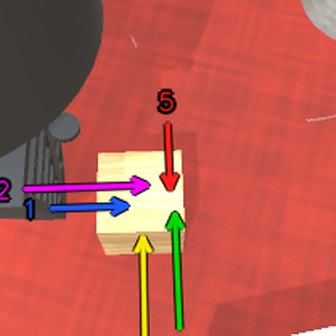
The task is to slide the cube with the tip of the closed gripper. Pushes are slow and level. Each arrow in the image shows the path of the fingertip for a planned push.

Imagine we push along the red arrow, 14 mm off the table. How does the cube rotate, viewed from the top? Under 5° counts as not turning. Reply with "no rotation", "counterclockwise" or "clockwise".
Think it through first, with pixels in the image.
The push goes from [167, 124] to [170, 188].
In the image, it goes mostly down.
The center of mass is at [141, 204].
The push's line passes right of the center of mass.
Pushing down, right of the center of mass, turns it clockwise.
Answer: clockwise
